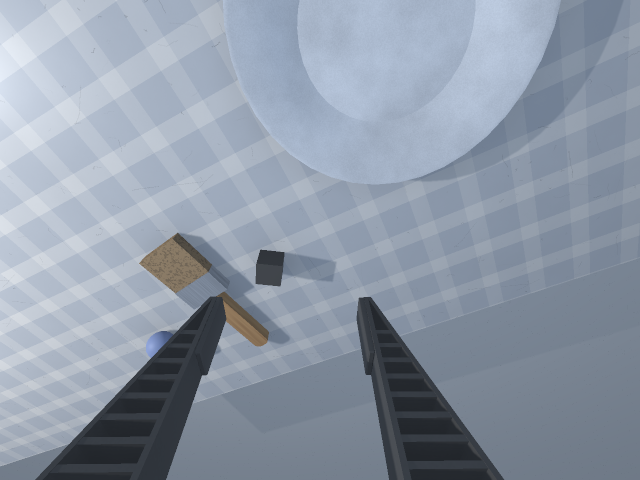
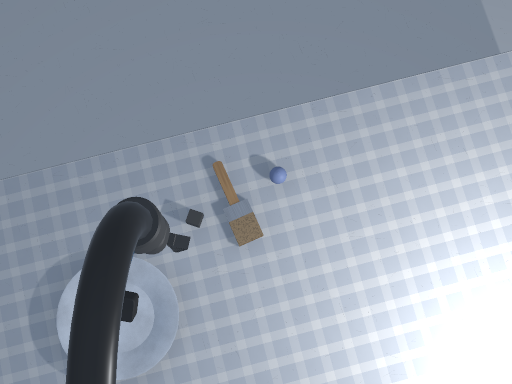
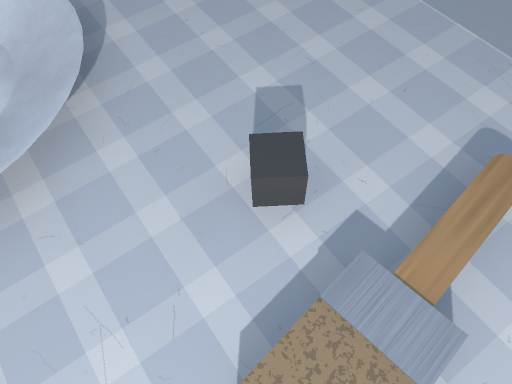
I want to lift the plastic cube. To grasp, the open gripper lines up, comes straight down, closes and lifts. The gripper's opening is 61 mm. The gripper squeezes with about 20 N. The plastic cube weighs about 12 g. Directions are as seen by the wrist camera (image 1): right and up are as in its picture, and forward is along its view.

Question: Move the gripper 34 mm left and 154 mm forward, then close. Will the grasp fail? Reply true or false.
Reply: false

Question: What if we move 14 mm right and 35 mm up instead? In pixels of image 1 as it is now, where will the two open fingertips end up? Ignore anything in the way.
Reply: (255, 232) and (387, 233)

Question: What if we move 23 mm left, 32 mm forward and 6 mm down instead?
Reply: (201, 306) and (309, 306)

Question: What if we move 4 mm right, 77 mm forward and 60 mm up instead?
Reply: (263, 199) and (349, 200)

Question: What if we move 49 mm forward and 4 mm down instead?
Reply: (249, 296) and (347, 296)
